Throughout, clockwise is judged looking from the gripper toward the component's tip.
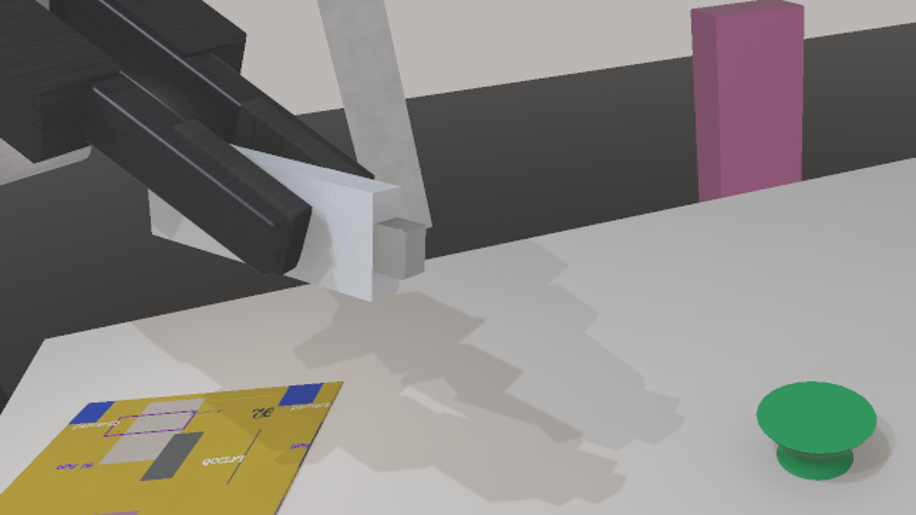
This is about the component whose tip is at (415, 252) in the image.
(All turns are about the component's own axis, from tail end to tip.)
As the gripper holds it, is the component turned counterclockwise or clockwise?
Counterclockwise
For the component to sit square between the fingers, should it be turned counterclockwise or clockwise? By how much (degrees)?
12° clockwise
